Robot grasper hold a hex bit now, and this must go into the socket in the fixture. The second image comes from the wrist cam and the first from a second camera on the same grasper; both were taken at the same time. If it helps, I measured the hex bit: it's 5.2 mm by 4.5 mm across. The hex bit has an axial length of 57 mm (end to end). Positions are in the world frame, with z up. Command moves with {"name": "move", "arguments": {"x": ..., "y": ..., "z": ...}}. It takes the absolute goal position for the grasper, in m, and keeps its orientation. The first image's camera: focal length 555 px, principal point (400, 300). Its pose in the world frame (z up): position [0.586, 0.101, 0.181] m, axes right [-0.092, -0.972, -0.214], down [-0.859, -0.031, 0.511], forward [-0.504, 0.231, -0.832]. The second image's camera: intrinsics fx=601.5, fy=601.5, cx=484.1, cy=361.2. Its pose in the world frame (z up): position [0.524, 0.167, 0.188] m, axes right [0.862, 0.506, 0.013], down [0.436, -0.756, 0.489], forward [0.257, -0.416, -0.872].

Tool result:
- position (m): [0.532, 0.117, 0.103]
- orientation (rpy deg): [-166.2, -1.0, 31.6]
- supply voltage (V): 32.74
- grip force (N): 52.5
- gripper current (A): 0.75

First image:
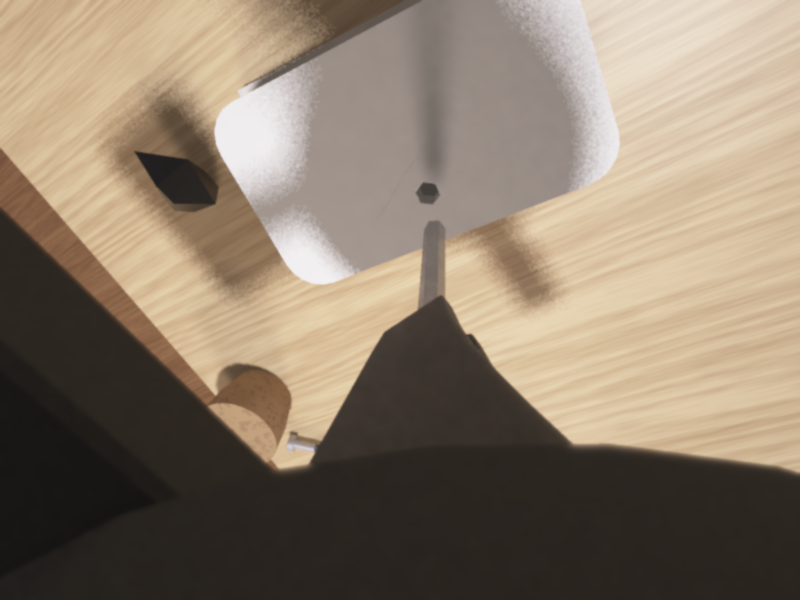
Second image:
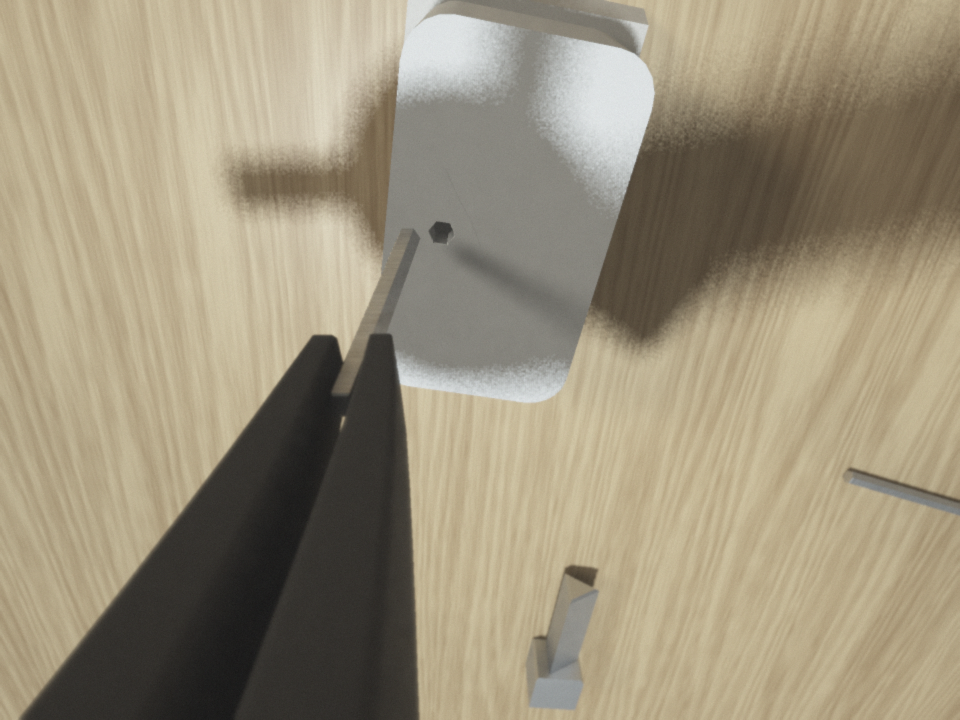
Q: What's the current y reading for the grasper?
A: 0.117 m
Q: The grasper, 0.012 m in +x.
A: {"name": "move", "arguments": {"x": 0.544, "y": 0.117, "z": 0.103}}
